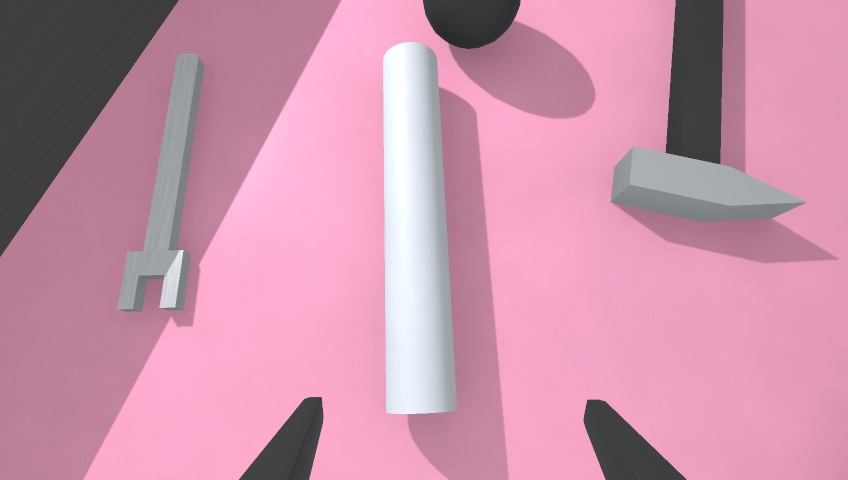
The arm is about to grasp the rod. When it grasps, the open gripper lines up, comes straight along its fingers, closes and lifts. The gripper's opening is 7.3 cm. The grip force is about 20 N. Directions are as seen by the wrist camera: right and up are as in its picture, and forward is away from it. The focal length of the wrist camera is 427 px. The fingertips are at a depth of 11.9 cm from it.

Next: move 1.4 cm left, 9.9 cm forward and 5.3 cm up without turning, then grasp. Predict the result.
The fingers miss it, and close on air.
